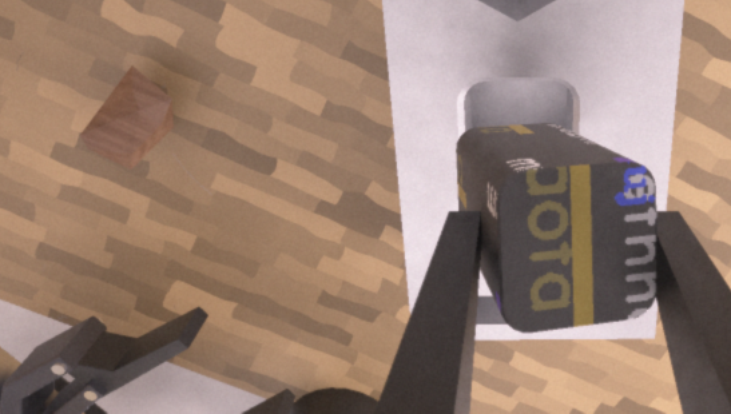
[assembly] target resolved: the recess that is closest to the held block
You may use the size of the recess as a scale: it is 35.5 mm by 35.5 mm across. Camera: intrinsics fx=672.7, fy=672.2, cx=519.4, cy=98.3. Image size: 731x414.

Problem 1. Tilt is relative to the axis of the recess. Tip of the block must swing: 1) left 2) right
2

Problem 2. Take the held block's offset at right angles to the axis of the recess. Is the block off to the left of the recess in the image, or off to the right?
It's off to the left.

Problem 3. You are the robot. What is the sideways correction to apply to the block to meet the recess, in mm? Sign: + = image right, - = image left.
+1.3 mm

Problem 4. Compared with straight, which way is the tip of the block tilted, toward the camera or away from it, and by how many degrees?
Away from the camera, 17°

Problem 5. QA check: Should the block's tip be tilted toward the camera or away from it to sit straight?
The tip should be tilted 17° toward the camera.
